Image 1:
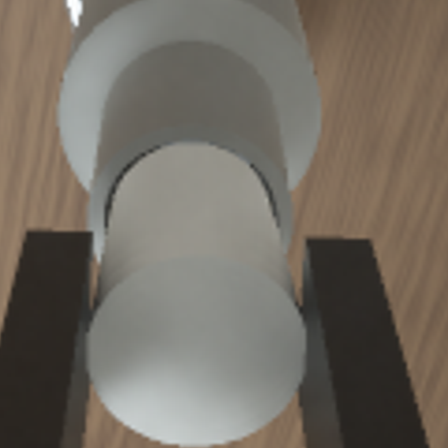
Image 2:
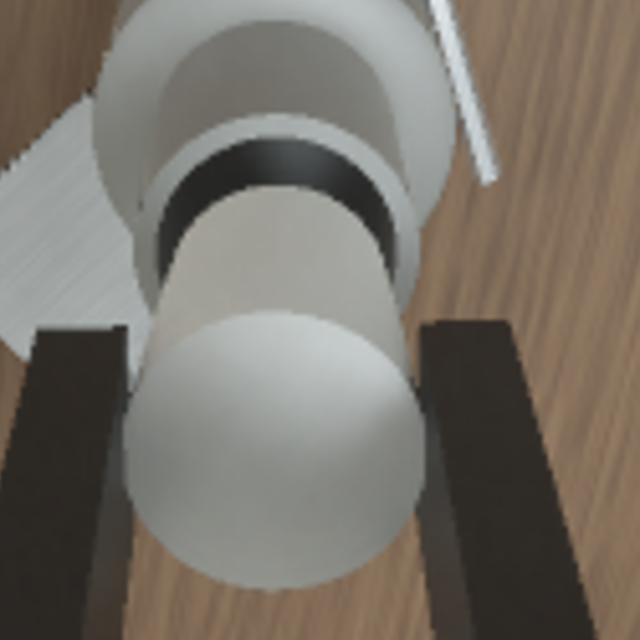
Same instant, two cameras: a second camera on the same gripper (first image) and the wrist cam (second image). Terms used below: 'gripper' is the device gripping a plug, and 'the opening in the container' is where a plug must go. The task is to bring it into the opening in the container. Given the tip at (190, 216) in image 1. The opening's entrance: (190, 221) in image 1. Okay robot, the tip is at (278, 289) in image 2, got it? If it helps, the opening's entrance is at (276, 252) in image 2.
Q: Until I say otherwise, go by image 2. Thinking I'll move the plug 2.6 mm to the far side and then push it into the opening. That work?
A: No. That move goes the wrong way. Move the plug 2.6 mm to the near side. Then slide it straight in.
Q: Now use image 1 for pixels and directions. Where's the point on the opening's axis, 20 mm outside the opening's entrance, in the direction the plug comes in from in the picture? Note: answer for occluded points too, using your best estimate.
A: (191, 283)
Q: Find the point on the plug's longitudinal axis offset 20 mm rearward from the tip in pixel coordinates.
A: (193, 280)
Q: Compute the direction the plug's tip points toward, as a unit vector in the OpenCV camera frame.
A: [-0.01, -0.43, 0.90]
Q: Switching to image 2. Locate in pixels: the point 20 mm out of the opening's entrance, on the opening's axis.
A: (278, 326)
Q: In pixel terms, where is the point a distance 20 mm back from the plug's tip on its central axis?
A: (276, 365)
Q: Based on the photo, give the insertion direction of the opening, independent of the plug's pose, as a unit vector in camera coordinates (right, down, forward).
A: [0.01, -0.39, 0.92]
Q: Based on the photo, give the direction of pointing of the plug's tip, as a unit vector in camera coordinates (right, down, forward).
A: [0.03, -0.38, 0.93]
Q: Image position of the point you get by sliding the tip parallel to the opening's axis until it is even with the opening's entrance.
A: (277, 275)
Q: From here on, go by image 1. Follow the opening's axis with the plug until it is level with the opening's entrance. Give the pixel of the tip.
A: (190, 205)
